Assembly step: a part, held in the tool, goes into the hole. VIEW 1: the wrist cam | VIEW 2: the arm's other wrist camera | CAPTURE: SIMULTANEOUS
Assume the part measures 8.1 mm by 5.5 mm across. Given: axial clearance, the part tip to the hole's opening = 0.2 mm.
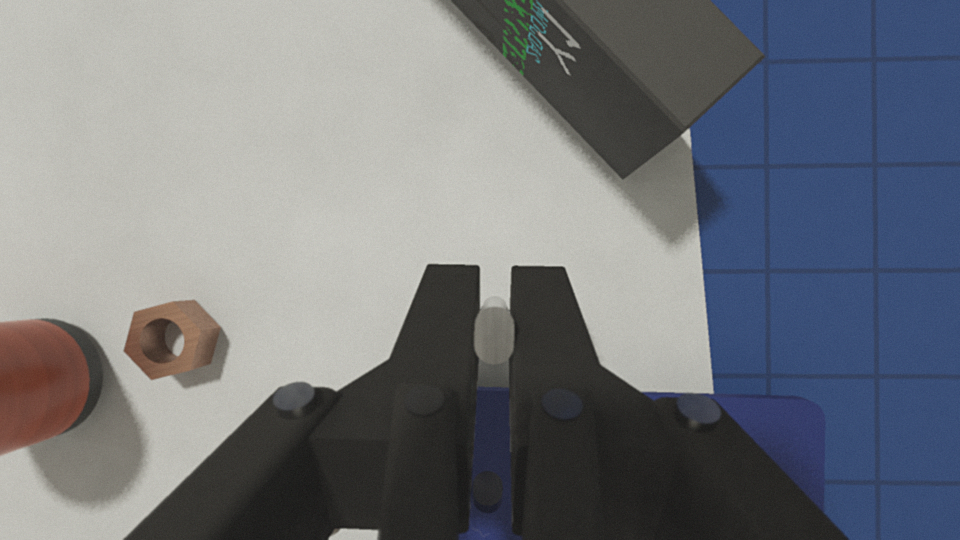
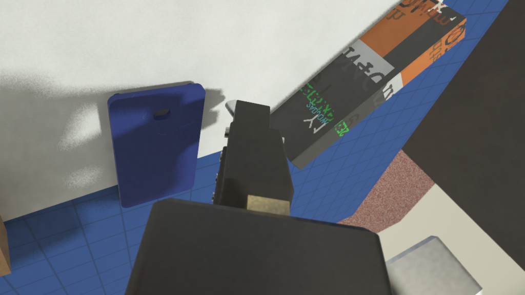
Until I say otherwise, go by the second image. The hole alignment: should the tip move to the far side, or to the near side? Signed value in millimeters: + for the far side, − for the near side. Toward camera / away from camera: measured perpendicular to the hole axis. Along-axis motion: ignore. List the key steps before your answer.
The second image: tip at [231, 103], hole at [162, 115]
The first image: tip at [494, 314], hole at [487, 492]
Let g be the gap along the axis, d the offset away from the second image's camera, and s the offset to the right in the second image
s ≈ 34.0 mm
In the second image it looks 10.2 mm out along the axis: 0.71 g + 0.7 d - 0.1 s = 10.2
In the first image it looks 0.1 mm across the axis (right is positive): 0.87 d - 0.49 s = 0.1
Solving: g = 0.2 mm, d = 19.3 mm
So: -19.3

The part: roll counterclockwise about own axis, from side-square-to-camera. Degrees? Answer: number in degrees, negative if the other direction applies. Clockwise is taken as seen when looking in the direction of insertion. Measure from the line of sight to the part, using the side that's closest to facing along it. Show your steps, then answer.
Across its tip, its midline runs from [225, 105] to [237, 102]
Square to the camera, that would run from [225, 107] to [237, 99]
So it's rolled about 35° clockwise
So: -35

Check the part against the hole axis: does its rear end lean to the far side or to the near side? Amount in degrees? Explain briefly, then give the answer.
Tip at [231, 103]
10 mm back along its center line: [239, 115]
If it were straight, that would be at [239, 115]
The difference has a component of 0.0 px to the near side
At about 1.17 px/mm, that's 0.0 / 1.17 = 0.0 mm
Its rear end leans asin(0.0 / 10) = 0° that way
So: 0 degrees

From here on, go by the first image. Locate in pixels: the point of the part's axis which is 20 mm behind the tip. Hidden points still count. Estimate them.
[494, 322]

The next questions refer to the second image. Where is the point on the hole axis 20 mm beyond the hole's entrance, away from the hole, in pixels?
[176, 142]

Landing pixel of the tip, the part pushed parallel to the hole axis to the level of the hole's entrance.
[231, 103]

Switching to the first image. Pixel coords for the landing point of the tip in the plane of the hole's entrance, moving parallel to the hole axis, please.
[494, 314]

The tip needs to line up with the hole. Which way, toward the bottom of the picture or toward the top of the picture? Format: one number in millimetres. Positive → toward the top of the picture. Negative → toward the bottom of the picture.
-38.9

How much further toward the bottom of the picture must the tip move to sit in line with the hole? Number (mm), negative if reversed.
38.9
